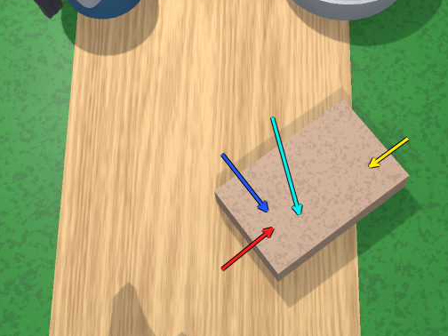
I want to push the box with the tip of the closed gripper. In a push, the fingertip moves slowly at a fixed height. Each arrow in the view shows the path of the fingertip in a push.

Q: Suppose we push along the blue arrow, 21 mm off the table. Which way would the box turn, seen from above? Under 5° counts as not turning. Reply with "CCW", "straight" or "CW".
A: CCW
